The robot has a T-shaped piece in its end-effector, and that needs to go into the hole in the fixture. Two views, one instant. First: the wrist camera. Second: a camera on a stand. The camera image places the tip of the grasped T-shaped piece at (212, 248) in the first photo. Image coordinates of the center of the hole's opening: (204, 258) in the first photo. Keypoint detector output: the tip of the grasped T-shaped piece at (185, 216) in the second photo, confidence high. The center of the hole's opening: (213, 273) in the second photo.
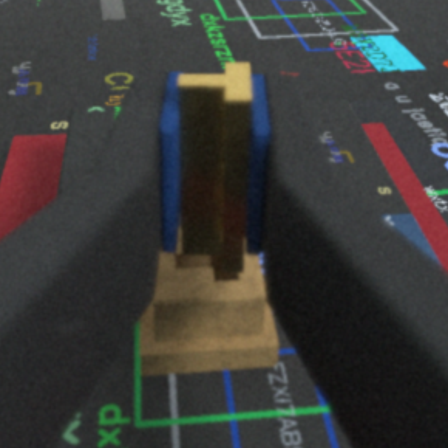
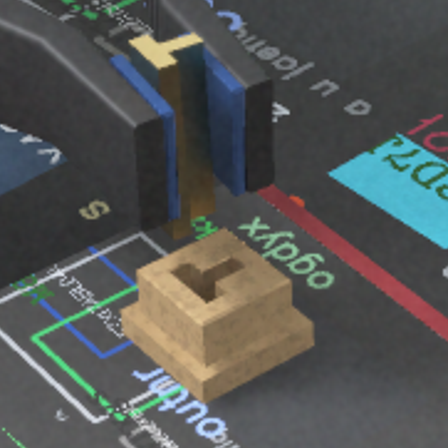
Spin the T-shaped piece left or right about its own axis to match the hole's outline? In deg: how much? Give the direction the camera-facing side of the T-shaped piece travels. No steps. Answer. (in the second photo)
right, 7°
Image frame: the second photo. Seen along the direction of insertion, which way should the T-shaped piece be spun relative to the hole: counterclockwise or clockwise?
It should be spun counterclockwise.
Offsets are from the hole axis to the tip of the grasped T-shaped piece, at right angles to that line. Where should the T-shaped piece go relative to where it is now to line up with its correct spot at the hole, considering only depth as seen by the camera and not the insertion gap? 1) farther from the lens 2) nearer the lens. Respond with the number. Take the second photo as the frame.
2
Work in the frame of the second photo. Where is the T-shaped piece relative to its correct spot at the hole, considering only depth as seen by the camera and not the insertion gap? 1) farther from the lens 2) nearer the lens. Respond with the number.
1
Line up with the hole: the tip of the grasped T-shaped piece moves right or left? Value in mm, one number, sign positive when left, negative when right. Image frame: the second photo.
-3
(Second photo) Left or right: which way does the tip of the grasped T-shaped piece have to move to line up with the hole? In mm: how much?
right, 3 mm
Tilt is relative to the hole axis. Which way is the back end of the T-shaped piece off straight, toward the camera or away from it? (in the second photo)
Away from the camera, by 3°.
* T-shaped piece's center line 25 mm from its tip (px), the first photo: (214, 87)
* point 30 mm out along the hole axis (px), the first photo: (209, 74)
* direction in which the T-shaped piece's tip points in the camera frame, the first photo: [-0.01, 0.85, 0.52]
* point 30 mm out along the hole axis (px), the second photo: (201, 86)
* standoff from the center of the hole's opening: 7 mm
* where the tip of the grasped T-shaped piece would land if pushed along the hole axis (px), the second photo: (188, 255)
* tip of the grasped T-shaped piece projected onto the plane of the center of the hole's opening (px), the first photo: (211, 285)
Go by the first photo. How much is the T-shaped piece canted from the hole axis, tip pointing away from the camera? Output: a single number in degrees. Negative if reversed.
3
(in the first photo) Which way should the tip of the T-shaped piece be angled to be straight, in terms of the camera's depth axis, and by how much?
Toward the camera, 3°
